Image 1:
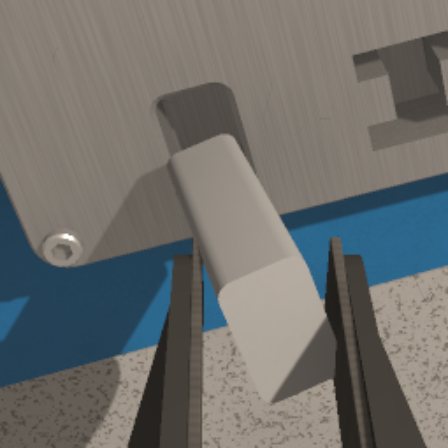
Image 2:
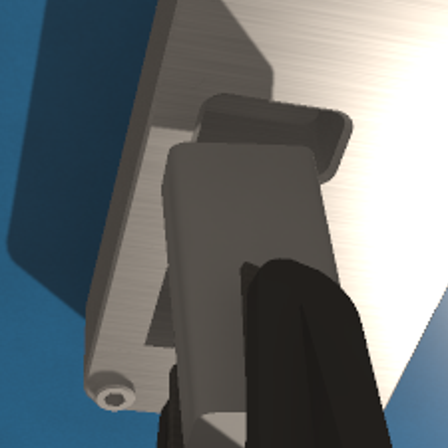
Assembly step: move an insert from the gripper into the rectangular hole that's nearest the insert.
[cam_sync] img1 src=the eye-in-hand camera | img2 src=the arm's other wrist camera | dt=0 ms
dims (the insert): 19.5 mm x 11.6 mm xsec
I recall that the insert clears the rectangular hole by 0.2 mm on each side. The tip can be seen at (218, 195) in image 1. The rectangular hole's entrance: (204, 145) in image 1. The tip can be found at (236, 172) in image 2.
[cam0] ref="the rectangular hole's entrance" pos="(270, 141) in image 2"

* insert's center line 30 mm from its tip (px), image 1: (265, 294)
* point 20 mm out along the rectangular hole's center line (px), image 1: (211, 215)
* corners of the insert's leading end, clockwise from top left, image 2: (170, 141), (316, 146), (297, 200), (159, 197)
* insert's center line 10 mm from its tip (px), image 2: (245, 231)
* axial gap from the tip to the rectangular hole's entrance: 7 mm
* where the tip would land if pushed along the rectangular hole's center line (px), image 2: (232, 139)
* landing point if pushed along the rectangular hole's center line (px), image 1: (215, 171)
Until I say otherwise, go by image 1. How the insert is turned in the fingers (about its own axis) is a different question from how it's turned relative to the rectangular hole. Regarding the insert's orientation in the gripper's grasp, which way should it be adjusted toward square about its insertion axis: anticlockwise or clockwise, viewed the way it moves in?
Clockwise
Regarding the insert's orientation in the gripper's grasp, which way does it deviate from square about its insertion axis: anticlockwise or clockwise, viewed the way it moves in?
Anticlockwise
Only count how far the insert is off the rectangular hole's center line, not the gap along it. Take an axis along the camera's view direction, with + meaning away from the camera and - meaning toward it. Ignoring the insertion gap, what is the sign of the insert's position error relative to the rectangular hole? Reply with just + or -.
+
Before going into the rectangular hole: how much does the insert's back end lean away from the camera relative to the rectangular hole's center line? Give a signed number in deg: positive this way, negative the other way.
-6
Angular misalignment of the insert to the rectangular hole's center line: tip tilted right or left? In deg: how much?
left, 9 deg
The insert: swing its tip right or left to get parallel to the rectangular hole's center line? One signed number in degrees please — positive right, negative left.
9
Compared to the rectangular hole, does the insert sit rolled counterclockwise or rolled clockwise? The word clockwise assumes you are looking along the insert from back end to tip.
counterclockwise
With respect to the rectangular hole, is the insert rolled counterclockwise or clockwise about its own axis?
counterclockwise
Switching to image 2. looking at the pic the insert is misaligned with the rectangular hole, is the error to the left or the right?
to the left
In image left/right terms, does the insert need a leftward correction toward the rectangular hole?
No
